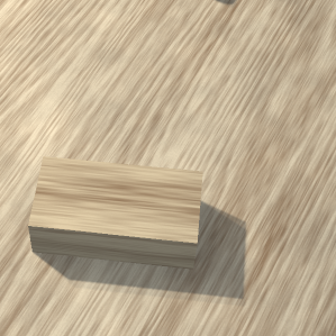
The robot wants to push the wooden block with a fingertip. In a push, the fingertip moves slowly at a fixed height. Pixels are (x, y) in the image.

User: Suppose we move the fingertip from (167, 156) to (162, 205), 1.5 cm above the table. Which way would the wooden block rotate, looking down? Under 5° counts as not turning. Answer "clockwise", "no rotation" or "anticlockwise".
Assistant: clockwise
